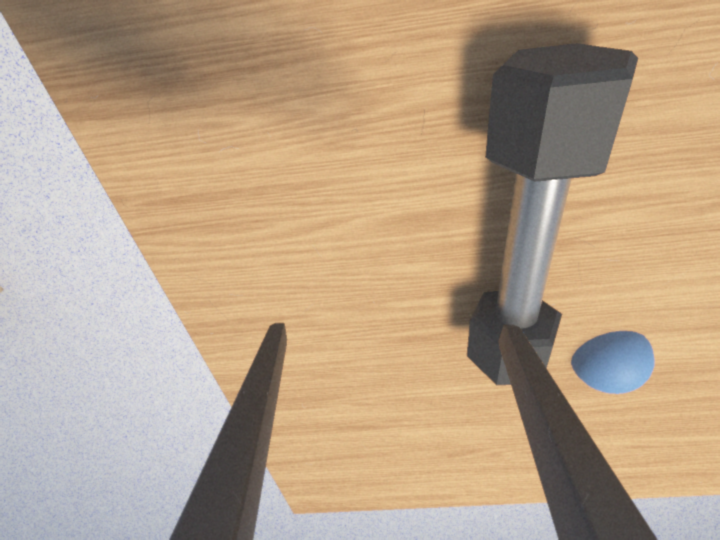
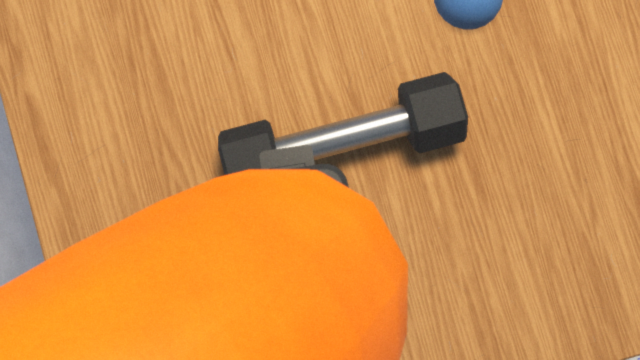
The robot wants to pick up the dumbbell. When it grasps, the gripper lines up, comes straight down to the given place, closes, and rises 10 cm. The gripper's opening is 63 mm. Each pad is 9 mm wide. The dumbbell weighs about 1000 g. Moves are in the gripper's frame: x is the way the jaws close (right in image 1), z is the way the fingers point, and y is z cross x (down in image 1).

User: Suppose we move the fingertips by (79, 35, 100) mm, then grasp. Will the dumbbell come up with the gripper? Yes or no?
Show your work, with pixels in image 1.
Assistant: Open fingertips: (467, 236) and (584, 237)
Their height above the table: 17 mm
Way in: clear.
The fingers overlap it by 19 mm from their tips.
Width at the pads: 24 mm
Once gripped, the pads press on it about 5° from head-on.
Weight: about 1000 g
Center of mass: (529, 247), 2 mm horizontally from the middle of where it's gripped
The pads can hold that.
Answer: Yes

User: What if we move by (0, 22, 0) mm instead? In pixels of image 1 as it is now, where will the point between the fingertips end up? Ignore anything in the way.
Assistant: (389, 377)

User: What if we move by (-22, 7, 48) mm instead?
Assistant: (329, 253)

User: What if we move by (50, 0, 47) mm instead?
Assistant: (515, 240)

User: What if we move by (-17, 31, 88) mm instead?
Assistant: (345, 243)

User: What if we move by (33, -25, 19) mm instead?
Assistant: (507, 224)

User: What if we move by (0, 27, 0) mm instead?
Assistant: (388, 387)

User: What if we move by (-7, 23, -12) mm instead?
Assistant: (367, 413)

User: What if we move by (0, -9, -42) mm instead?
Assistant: (408, 458)
